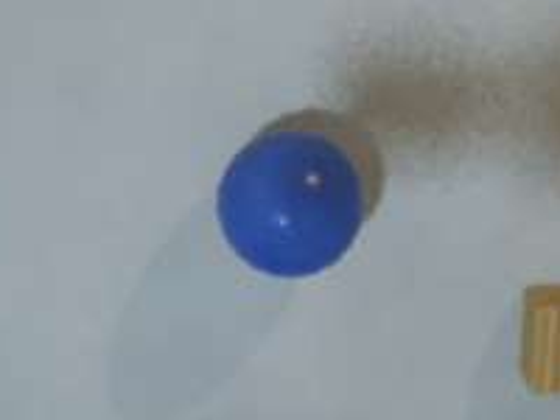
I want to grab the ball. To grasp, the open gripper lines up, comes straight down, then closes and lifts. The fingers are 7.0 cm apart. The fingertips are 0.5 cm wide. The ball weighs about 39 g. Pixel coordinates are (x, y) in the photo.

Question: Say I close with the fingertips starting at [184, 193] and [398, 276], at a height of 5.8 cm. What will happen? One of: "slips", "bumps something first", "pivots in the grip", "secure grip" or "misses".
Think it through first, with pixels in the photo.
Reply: Way in: clear.
Between the pads: nothing. They close 0.8 cm short of it.
Answer: misses
